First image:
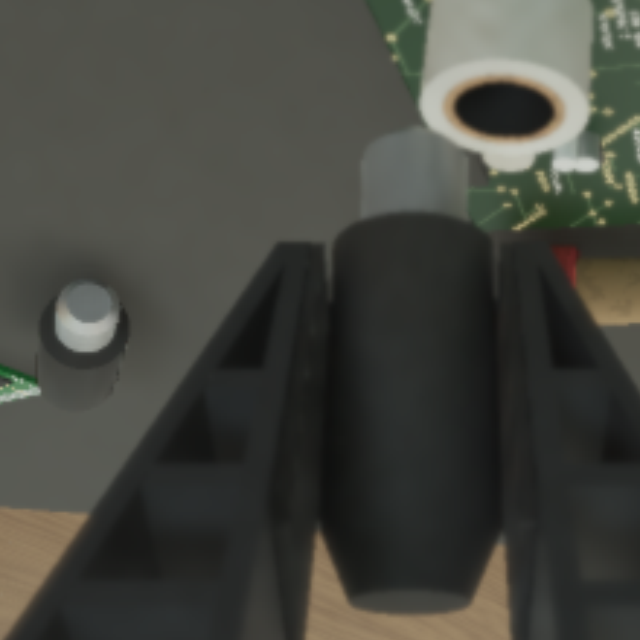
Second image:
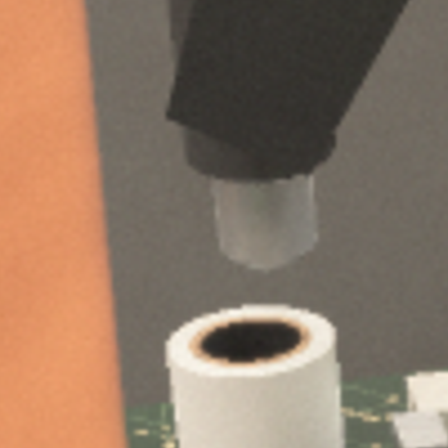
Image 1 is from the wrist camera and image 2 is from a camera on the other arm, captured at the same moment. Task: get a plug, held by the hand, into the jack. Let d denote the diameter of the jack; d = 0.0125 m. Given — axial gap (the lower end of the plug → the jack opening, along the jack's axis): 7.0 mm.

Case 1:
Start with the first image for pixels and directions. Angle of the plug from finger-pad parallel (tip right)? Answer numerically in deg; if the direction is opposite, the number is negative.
0
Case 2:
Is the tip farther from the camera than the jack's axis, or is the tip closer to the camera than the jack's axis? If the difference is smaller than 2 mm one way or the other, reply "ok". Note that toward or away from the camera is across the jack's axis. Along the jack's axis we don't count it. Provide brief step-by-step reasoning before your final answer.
The first image: tip at [414, 147], jack at [503, 110]
The second image: tip at [269, 253], jack at [250, 340]
Let g be the gap along the axis, d the offset away from the first image's camera, and s the offset to the right in the first image
s ≈ -10.2 mm
In the first image it looks 5.0 mm out along the axis: 0.83 g + 0.56 d + 0.02 s = 5.0
In the second image it looks 3.4 mm across the axis (right is positive): -0.97 d - 0.23 s = 3.4
Solving: g = 7.0 mm, d = -1.1 mm
=> ok
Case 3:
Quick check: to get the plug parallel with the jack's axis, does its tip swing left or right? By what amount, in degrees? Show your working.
Tip at [414, 147]
50 mm back along its center line: [410, 581]
If it were straight, that would be at [364, 582]
The difference has a component of 46.0 px right
At about 10.33 px/mm, that's 46.0 / 10.33 = 4.5 mm
Its rear end leans asin(4.5 / 50) = 5° that way, so its tip points left
=> right, 5°
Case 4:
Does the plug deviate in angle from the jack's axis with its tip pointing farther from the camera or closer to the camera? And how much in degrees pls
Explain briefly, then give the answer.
If it were straight, the plug would be seen about 58° from end-on
It's seen about 57° from end-on
Its rear end leans 58 - 57 = 1° closer to the camera, so its tip points farther from the camera
=> farther, 1°
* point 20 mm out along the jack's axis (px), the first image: [492, 257]
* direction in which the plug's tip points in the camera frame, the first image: [0.00, -0.87, 0.49]
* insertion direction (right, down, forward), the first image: [0.09, -0.88, 0.46]
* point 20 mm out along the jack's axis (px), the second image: [234, 183]
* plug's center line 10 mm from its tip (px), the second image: [262, 178]
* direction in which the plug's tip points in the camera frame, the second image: [0.04, 0.78, 0.63]
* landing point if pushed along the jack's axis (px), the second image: [274, 306]
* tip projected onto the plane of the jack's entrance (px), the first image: [420, 97]
